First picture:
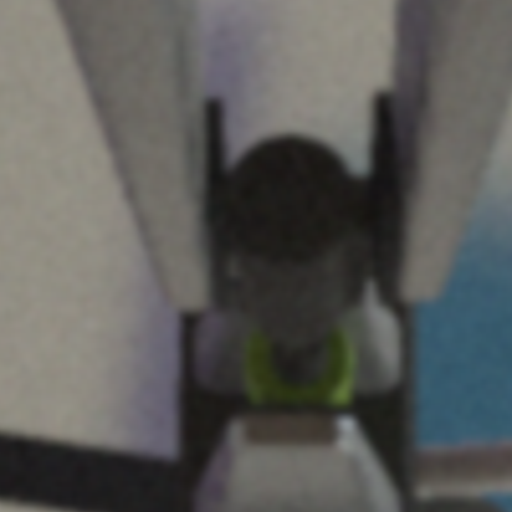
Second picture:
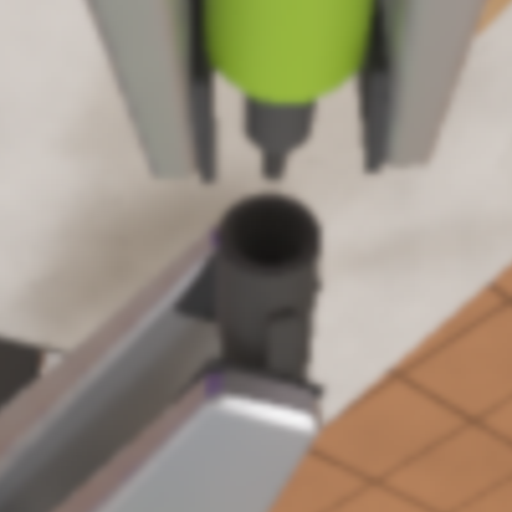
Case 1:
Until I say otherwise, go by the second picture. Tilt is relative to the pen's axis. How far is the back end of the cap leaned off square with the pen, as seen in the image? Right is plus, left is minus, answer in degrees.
2°

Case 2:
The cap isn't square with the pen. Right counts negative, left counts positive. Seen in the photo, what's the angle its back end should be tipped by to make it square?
2°

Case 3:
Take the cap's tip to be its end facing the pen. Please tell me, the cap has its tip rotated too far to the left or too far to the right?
Too far to the left.
